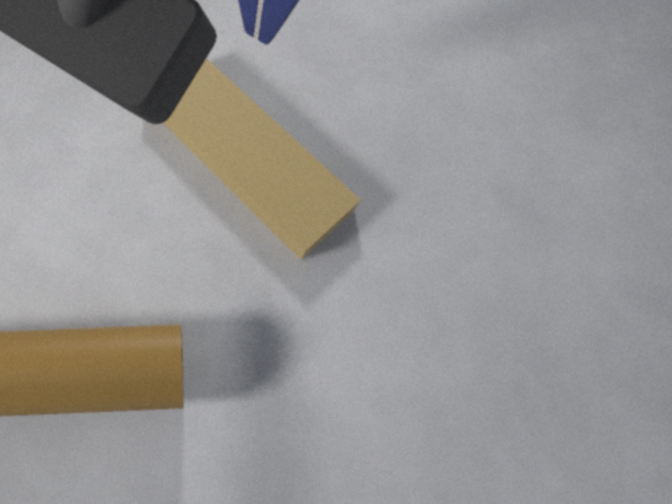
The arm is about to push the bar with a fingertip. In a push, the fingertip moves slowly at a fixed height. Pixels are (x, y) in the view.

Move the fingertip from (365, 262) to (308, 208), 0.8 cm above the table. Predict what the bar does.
It slides along with almost no turn.
